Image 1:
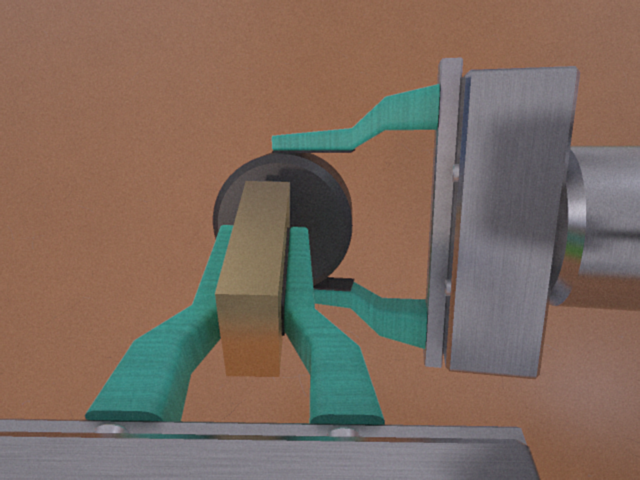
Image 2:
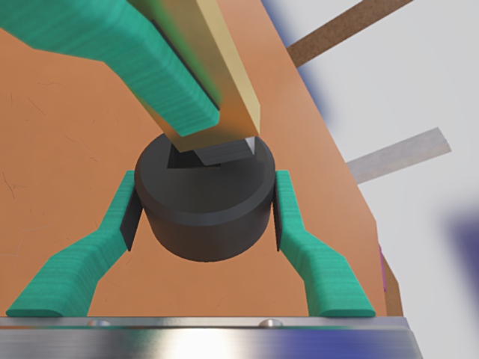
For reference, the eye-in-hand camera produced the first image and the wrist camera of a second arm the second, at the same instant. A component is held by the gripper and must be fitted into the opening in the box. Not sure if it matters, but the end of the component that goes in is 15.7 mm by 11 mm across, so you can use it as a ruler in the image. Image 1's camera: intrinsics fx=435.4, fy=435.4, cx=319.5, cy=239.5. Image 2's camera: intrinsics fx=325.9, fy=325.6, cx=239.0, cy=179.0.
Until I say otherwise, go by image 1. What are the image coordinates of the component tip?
(271, 203)
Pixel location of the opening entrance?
(273, 237)
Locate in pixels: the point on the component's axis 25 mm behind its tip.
(263, 256)
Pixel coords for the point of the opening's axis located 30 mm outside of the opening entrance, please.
(251, 269)
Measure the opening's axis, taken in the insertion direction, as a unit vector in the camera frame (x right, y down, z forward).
[0.07, -0.26, 0.96]
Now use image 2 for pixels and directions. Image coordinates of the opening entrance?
(195, 154)
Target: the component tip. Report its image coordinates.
(230, 147)
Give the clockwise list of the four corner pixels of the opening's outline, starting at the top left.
(171, 142), (221, 142), (220, 168), (166, 168)
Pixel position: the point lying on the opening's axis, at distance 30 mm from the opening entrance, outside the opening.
(182, 69)
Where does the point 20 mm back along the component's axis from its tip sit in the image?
(202, 99)
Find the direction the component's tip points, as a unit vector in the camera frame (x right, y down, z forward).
[0.35, 0.55, 0.76]
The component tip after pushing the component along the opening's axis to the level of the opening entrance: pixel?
(231, 156)
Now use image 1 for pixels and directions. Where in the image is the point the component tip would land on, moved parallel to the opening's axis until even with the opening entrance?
(273, 201)
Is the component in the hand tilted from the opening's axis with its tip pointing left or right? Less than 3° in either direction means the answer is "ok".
left
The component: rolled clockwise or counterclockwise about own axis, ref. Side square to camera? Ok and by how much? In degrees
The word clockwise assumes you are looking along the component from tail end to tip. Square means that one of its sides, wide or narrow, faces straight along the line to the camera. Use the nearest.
9.1° counterclockwise
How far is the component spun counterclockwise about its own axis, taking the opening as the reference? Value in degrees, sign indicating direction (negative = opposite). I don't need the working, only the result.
-3.8
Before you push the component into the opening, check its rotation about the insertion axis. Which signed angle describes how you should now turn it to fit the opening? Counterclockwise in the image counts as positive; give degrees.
+3.8°
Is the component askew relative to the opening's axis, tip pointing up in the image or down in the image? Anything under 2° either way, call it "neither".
up
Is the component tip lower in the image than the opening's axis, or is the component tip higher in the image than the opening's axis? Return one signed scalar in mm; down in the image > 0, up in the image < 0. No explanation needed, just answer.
-11.3
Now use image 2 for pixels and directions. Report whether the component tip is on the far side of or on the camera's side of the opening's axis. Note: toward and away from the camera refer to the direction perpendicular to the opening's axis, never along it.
camera's side
